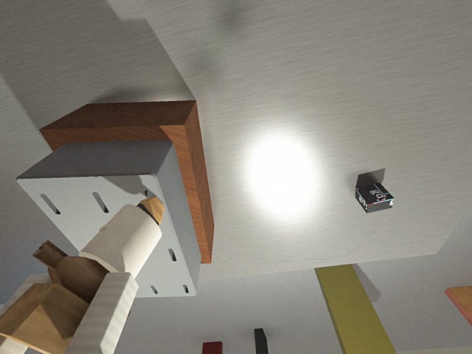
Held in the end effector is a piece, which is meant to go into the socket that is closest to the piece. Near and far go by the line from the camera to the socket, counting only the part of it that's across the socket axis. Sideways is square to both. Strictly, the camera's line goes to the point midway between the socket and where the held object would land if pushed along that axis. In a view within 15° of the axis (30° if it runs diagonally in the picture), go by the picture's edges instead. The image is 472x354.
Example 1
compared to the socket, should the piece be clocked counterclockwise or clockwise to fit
clockwise
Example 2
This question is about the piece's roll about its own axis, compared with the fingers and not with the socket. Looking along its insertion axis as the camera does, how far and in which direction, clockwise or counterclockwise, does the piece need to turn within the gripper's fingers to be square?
It needs to turn 21.5° clockwise in the fingers.
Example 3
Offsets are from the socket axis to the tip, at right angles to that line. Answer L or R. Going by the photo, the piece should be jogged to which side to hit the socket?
L
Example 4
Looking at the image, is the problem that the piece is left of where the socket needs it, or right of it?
It's right of it.
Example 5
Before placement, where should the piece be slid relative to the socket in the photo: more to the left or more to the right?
It should be slid more to the left.
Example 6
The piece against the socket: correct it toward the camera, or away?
away
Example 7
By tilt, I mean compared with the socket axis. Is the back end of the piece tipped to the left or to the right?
left
